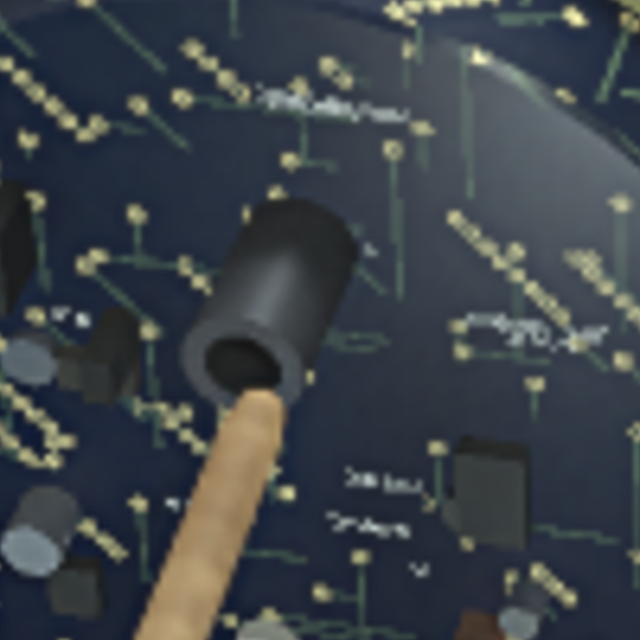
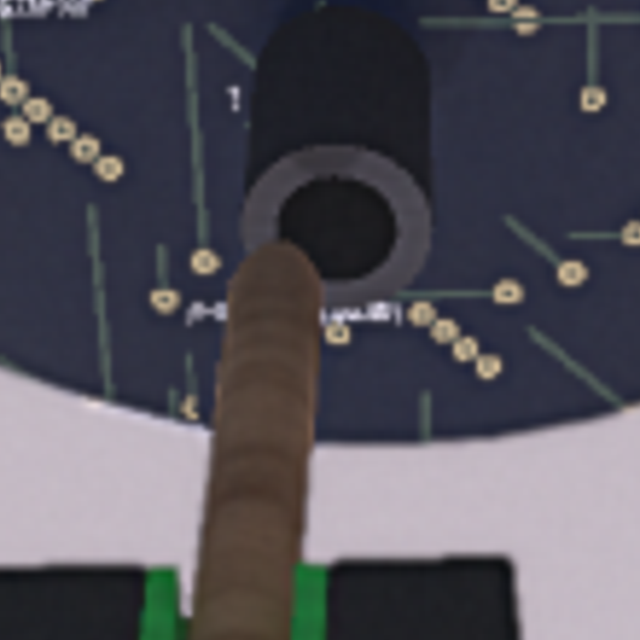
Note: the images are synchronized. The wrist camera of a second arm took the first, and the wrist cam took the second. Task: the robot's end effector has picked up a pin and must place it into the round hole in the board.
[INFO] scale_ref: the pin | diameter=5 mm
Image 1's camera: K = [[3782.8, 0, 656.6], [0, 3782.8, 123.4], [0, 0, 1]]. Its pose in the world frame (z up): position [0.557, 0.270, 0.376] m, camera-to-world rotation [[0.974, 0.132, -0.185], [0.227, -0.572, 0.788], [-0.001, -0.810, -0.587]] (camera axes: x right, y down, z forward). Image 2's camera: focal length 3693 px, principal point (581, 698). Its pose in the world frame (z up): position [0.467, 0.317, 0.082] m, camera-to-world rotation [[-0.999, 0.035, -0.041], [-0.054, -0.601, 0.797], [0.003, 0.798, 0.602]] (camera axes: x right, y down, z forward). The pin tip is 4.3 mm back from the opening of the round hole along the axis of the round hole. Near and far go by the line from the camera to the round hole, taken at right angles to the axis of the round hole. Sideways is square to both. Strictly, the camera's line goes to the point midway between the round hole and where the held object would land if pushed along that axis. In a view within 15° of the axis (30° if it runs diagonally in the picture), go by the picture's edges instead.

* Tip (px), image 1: (262, 405)
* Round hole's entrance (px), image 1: (242, 367)
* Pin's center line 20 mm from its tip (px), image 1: (189, 593)
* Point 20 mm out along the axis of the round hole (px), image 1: (165, 530)
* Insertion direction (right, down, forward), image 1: [0.21, -0.57, 0.79]
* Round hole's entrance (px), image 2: (336, 229)
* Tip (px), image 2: (278, 271)
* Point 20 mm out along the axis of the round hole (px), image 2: (328, 432)
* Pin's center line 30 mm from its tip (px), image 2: (252, 542)
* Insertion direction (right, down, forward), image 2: [-0.03, -0.60, 0.80]
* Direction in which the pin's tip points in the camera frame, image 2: [-0.03, -0.51, 0.86]
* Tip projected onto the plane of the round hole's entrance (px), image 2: (281, 230)
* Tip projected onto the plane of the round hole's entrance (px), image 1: (278, 371)
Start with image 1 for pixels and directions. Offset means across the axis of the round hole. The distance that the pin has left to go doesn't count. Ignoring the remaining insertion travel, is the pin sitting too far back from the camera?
No.
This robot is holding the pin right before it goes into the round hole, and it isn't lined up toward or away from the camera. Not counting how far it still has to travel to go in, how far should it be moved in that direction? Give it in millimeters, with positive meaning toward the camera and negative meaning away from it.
-1 mm
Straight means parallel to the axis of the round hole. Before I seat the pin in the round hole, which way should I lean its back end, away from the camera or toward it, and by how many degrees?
Toward the camera, by 6 degrees.
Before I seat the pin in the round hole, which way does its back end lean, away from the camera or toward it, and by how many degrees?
Away from the camera, by 6 degrees.
